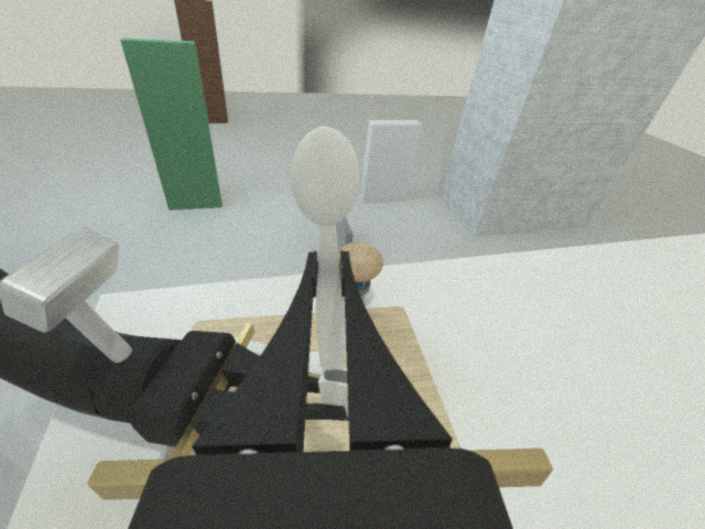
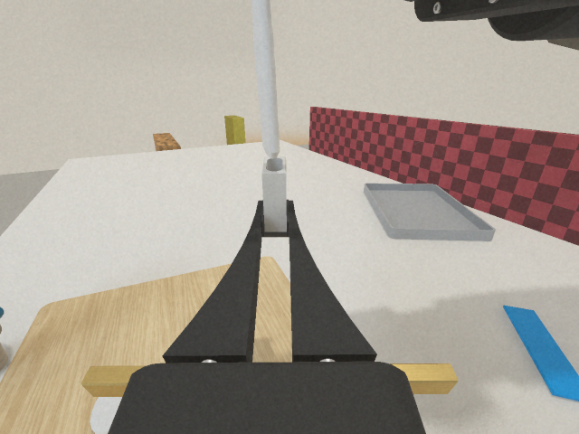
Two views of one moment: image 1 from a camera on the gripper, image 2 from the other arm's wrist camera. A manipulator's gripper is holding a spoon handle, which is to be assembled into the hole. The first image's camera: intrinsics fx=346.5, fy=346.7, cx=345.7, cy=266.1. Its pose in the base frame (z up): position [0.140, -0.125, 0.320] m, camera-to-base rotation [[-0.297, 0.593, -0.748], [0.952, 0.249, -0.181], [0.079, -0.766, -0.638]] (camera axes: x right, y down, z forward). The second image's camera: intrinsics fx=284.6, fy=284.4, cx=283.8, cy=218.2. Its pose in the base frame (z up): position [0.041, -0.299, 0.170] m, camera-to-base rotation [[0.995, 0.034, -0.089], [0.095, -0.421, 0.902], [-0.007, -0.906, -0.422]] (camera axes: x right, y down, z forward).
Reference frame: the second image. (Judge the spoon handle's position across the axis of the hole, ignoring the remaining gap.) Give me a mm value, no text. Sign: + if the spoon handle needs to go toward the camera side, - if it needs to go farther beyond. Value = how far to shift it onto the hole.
-3.6

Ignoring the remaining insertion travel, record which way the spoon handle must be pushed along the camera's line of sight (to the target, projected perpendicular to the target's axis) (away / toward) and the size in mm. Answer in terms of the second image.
Away, 3.6 mm

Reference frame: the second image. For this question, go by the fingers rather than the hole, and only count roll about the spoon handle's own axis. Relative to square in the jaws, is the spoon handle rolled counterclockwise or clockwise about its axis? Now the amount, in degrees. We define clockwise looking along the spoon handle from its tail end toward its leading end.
Counterclockwise, 8 deg

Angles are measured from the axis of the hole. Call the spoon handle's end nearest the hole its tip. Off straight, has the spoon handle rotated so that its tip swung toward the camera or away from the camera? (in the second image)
Toward the camera

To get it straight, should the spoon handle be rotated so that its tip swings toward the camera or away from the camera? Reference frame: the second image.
Away from the camera

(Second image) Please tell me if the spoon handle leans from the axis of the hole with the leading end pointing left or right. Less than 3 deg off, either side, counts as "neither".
neither

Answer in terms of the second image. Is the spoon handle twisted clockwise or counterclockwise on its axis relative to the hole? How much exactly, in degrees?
Counterclockwise, 22 deg
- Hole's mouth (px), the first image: x=338, y=375
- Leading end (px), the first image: x=332, y=367
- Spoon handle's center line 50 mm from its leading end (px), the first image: x=330, y=307
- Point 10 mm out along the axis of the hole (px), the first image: x=337, y=365
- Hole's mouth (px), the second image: x=274, y=164
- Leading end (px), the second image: x=271, y=156
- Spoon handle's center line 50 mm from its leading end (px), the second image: x=263, y=40
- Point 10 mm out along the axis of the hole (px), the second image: x=274, y=145
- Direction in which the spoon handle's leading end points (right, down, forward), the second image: [0.05, 0.86, 0.50]
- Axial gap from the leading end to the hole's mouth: 5.9 mm
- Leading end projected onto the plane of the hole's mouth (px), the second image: x=271, y=166
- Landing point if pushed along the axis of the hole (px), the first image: x=333, y=373
